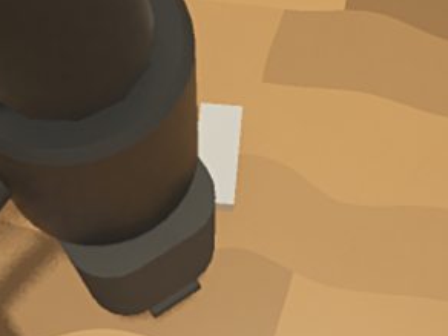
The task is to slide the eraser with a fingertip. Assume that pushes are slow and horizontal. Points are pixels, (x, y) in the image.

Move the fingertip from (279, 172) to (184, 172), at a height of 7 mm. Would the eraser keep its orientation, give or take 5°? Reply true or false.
false
